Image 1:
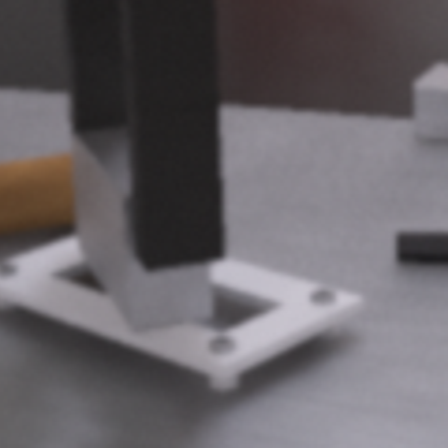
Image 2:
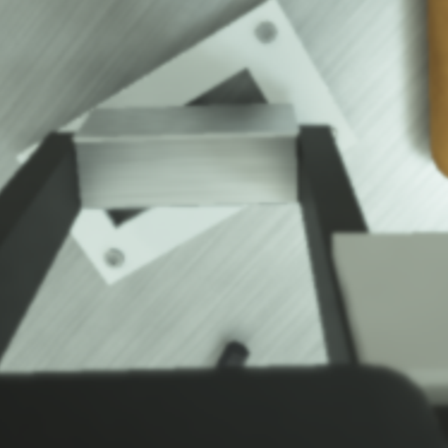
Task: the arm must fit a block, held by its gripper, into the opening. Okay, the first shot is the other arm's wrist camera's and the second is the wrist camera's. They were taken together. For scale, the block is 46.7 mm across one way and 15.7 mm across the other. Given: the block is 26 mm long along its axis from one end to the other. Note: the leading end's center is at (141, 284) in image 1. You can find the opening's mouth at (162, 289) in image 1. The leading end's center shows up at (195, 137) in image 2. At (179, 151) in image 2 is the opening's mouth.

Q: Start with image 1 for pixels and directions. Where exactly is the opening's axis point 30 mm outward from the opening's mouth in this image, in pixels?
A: (154, 143)
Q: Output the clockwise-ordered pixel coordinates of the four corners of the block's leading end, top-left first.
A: (82, 252), (147, 243), (208, 319), (134, 331)
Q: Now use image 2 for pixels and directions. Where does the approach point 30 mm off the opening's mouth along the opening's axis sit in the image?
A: (167, 193)
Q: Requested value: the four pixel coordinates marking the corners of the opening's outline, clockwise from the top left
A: (74, 171), (246, 66), (285, 130), (115, 229)
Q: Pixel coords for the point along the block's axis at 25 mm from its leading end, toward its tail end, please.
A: (187, 170)
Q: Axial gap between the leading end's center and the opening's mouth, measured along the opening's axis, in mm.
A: 0.2 mm
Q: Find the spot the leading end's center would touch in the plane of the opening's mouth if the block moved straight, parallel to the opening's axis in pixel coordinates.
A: (195, 137)
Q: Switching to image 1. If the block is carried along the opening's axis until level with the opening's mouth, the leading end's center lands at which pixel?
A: (141, 284)
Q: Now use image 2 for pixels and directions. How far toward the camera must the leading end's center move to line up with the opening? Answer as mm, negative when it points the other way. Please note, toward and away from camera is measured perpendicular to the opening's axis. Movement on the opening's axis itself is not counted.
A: -4.3
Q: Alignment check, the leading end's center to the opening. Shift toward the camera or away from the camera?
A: away
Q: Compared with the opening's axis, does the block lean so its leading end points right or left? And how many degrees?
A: 0°
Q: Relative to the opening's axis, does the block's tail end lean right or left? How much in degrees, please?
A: 0°
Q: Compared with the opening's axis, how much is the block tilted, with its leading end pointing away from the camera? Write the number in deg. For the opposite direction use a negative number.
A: 0
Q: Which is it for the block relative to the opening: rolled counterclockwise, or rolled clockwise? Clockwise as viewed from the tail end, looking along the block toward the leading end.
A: clockwise
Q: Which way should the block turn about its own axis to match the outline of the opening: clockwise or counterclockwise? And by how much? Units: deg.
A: counterclockwise, 30°
